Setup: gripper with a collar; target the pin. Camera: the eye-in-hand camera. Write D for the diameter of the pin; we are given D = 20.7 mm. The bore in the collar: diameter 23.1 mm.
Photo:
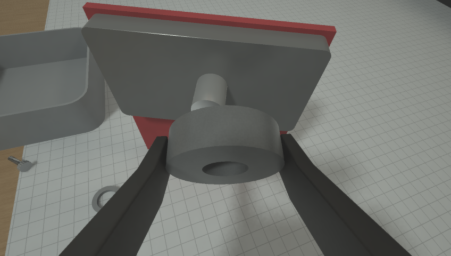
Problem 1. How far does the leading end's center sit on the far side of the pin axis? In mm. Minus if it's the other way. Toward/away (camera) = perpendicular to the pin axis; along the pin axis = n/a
-7
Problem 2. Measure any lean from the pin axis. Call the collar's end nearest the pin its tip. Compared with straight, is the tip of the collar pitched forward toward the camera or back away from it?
The tip is pitched forward toward the camera.
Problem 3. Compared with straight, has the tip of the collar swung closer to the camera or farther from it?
closer
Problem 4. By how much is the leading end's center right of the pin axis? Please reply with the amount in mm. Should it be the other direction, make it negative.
+11
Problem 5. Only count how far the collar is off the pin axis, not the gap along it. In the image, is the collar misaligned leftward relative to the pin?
No
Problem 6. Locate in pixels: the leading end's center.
(224, 135)
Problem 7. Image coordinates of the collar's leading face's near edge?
(232, 104)
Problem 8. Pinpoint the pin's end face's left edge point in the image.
(190, 109)
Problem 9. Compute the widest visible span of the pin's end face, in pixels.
34 px
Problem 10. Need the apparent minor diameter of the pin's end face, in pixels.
21 px
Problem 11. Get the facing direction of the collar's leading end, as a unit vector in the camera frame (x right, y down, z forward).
[-0.03, -0.88, 0.48]
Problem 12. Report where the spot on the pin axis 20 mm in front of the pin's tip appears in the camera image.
(202, 138)
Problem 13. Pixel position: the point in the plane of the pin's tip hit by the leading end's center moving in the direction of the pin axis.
(227, 106)
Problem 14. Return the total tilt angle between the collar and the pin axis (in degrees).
10°
